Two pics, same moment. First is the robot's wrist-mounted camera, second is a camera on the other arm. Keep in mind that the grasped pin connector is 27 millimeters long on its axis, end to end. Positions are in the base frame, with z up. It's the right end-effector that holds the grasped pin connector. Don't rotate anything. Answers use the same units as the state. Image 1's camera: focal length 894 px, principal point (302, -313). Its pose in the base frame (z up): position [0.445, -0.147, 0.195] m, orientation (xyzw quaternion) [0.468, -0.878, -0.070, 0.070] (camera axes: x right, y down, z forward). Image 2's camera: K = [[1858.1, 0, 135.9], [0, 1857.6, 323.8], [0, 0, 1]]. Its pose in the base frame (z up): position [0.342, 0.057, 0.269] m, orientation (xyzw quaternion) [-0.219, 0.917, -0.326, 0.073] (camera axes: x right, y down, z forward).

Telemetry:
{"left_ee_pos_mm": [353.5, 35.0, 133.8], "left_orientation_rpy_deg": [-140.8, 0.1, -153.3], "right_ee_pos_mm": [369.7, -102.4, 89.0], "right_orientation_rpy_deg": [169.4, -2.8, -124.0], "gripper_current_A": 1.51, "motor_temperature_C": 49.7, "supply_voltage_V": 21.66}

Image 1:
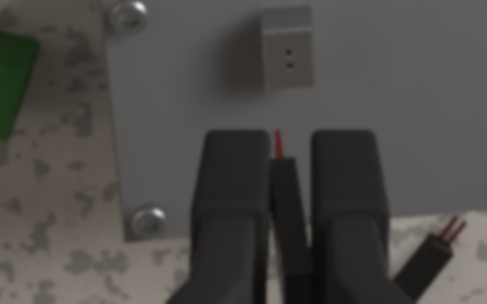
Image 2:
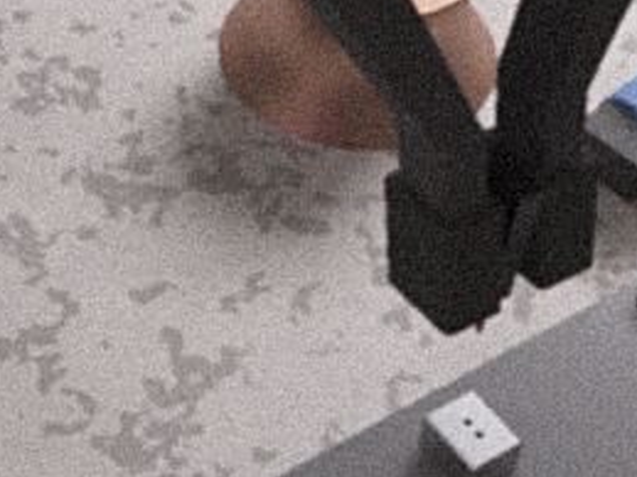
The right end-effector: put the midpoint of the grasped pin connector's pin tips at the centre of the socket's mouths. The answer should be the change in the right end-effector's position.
[-3.3, -1.1, -22.4]
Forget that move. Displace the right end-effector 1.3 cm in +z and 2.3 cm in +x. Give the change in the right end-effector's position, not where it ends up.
[23.0, 0.0, 13.0]
